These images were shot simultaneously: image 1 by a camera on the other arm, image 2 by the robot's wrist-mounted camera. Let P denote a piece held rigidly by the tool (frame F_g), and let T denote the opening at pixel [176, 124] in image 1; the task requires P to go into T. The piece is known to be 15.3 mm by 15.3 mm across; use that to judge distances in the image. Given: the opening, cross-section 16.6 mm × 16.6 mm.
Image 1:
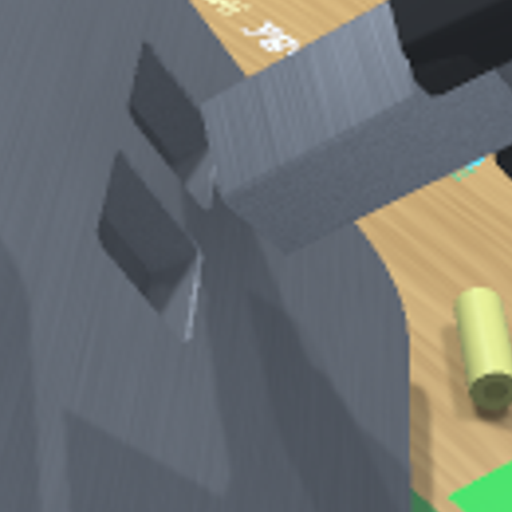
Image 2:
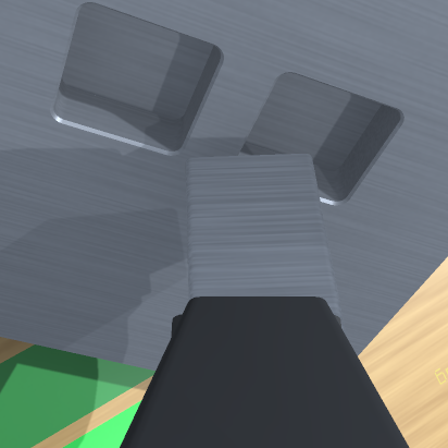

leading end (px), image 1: (244, 179)
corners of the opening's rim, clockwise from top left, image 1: (146, 39), (219, 135), (207, 212), (128, 112)
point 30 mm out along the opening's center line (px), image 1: (393, 13)
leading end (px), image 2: (247, 201)
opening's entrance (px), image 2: (315, 144)
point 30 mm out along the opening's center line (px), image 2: (336, 335)
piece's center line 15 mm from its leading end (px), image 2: (257, 294)
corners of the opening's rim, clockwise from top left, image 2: (282, 71), (406, 114), (342, 205), (230, 172)
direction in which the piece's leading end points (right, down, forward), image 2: [-0.05, -0.75, 0.66]
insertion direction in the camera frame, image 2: [0.00, -0.74, 0.67]
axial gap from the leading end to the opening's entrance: 5.5 mm
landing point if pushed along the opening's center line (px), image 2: (247, 172)
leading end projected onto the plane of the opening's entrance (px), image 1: (205, 197)

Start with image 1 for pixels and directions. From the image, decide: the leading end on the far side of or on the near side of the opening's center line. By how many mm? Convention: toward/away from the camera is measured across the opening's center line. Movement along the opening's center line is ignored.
near side, 1.9 mm

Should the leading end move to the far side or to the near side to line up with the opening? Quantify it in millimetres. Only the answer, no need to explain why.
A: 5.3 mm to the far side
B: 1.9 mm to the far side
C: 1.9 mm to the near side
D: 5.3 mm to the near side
B

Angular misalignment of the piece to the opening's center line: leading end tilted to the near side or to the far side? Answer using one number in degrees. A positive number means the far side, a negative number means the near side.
-3

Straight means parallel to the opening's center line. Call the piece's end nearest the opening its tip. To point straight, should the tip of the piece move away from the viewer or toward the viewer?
away

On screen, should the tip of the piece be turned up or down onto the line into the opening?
up

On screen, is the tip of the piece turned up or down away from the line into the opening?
down

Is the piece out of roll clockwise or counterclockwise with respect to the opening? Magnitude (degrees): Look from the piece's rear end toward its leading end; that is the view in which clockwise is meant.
counterclockwise, 21°

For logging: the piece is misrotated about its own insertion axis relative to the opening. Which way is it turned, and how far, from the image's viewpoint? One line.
counterclockwise 21 degrees

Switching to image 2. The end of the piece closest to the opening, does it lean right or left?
It leans left.

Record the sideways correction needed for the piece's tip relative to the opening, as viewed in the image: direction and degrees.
Right, 3°
